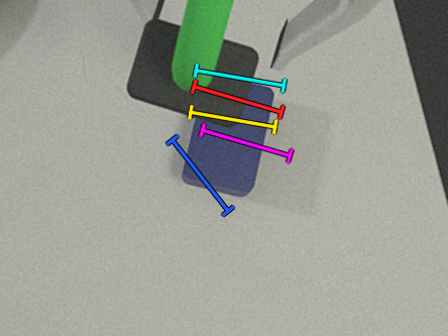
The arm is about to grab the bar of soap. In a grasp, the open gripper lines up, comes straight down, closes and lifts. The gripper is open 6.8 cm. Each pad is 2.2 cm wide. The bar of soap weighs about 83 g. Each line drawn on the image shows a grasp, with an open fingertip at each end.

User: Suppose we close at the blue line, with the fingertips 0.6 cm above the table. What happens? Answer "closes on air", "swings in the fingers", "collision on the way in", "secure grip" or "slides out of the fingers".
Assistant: slides out of the fingers
